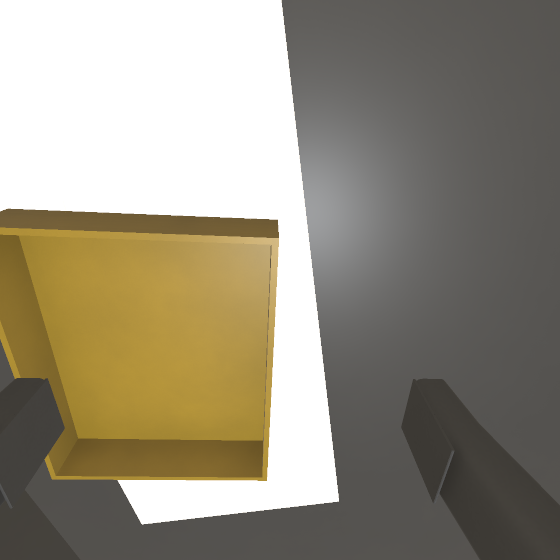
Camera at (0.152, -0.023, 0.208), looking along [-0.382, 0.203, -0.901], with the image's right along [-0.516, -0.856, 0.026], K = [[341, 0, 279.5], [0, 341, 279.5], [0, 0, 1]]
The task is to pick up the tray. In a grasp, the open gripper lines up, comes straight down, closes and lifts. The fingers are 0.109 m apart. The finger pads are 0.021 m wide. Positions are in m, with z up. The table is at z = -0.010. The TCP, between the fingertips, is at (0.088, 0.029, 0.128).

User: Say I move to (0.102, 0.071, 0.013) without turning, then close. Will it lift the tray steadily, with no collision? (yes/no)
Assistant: no

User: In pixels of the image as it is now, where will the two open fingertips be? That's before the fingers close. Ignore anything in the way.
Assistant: (96, 277) and (271, 279)

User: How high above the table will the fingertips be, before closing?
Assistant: 0.023 m

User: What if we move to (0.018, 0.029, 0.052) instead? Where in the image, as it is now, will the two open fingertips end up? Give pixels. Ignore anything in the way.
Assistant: (222, 381) and (405, 381)

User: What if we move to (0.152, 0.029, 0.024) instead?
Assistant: (76, 171) and (289, 176)

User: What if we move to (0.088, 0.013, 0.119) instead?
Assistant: (108, 363) and (442, 364)

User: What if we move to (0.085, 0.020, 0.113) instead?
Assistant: (106, 365) and (417, 366)
